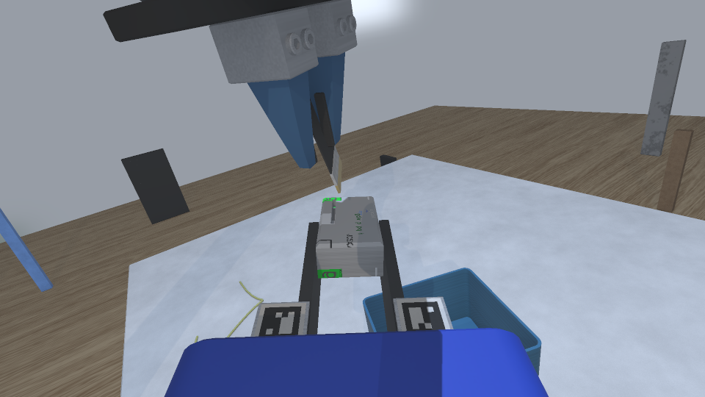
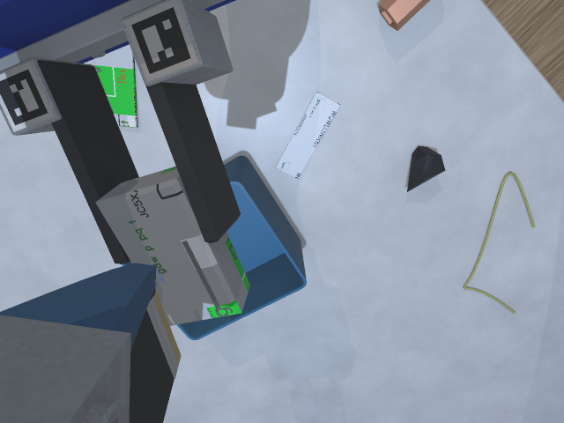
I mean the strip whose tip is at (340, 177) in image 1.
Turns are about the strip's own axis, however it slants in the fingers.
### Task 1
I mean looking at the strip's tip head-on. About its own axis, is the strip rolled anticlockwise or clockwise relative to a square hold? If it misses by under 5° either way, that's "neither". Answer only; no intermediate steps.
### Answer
clockwise

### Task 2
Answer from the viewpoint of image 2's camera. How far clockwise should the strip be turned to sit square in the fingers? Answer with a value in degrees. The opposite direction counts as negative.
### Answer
23
